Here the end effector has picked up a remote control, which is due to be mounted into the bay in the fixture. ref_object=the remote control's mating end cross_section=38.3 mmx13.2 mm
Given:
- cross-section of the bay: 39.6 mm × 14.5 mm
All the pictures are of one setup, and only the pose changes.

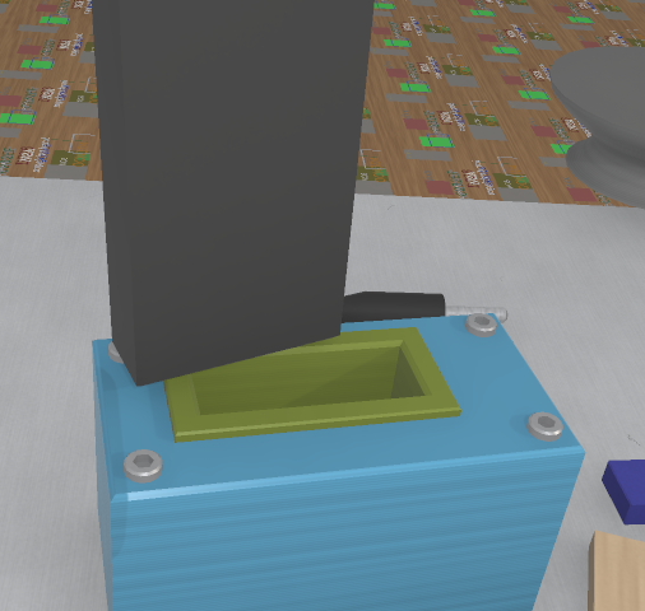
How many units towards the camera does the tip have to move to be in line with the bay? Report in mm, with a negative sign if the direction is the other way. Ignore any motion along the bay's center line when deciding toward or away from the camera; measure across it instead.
5.4
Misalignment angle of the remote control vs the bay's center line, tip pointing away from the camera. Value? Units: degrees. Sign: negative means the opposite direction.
1
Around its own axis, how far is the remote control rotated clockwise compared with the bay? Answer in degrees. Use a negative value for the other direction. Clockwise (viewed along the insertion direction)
-13
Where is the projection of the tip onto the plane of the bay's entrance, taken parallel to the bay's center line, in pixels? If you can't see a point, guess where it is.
(227, 349)

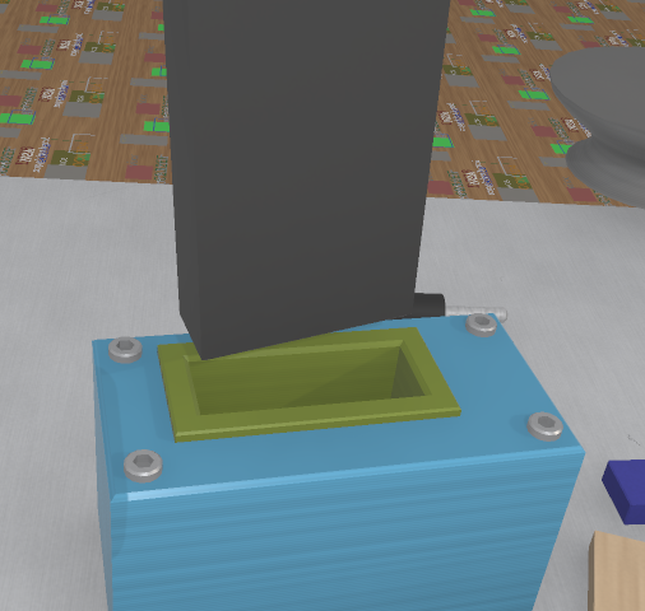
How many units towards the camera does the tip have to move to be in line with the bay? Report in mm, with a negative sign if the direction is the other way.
5.0
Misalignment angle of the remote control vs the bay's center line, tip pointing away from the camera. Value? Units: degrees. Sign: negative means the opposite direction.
3
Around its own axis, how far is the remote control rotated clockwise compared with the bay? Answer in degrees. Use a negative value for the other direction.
-8
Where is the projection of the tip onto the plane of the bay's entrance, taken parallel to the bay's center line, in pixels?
(292, 356)

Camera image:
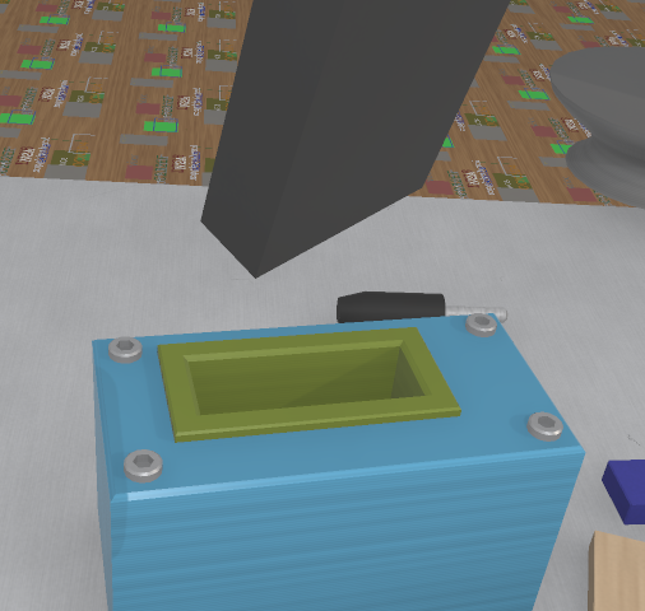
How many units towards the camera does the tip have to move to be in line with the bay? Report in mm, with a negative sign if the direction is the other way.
5.5
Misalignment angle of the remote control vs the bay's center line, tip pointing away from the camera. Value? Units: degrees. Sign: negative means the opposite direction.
16
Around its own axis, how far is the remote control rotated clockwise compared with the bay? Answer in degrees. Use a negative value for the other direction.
-32
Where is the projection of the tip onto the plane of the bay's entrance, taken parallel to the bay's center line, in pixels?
(298, 354)

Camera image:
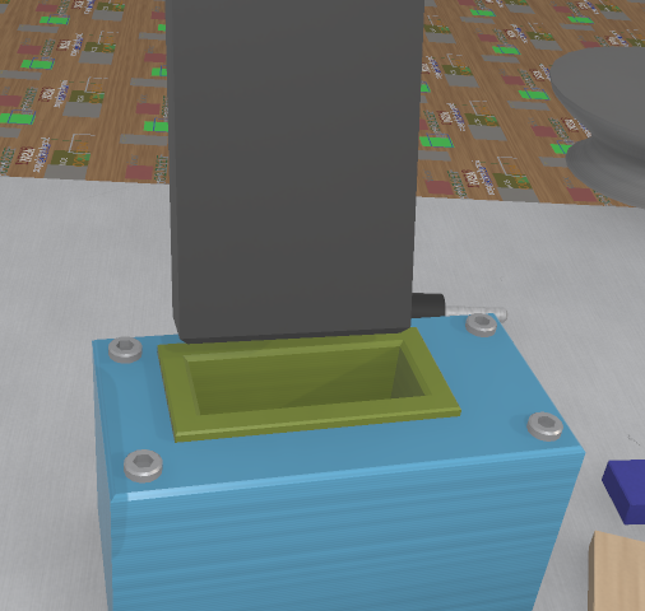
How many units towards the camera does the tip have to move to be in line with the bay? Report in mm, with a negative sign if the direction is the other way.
-0.9
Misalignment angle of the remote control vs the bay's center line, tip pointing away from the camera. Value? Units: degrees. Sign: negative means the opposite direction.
-19
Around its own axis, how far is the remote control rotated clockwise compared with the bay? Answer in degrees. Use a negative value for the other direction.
3
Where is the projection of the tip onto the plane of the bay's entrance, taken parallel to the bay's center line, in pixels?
(285, 375)

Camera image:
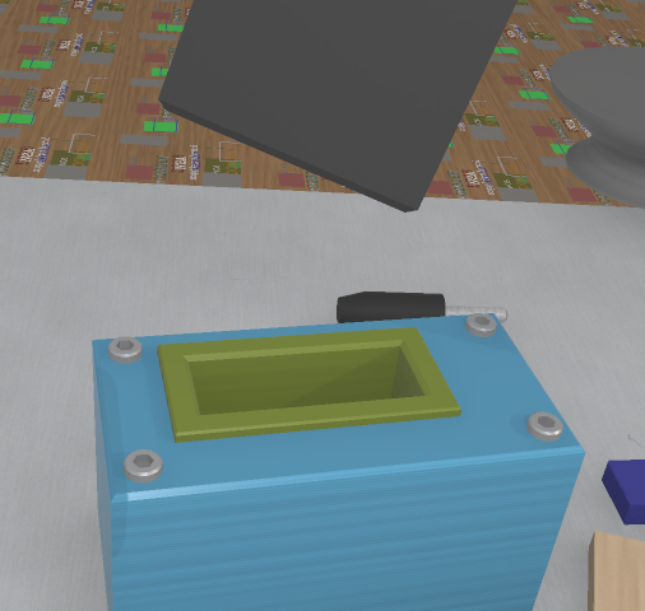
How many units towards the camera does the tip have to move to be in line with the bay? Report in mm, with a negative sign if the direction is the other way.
-8.5
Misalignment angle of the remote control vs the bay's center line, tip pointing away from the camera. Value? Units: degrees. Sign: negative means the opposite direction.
-13
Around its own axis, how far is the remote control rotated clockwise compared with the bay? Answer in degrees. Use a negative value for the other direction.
21
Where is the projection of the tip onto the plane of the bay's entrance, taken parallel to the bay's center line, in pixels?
(266, 402)

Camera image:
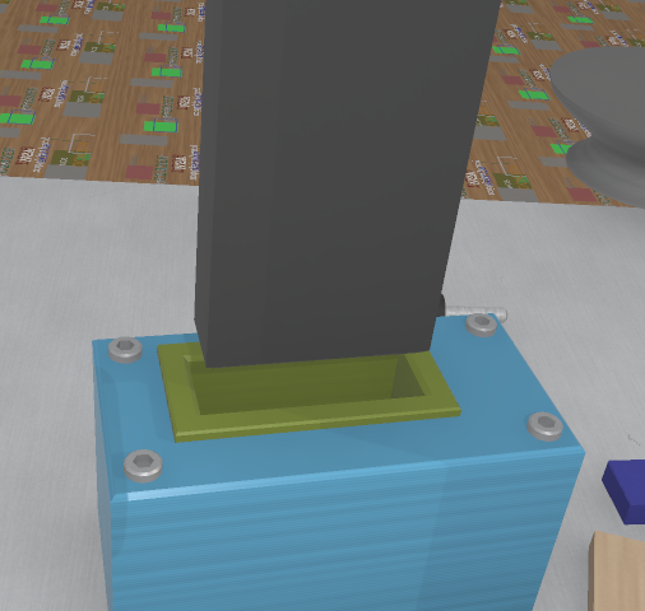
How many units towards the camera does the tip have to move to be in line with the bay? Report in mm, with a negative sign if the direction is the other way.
0.0
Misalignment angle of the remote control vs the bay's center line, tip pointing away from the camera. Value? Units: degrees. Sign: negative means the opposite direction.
0
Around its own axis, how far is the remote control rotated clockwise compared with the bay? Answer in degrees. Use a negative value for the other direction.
0
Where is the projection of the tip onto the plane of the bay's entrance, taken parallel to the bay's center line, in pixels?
(306, 375)
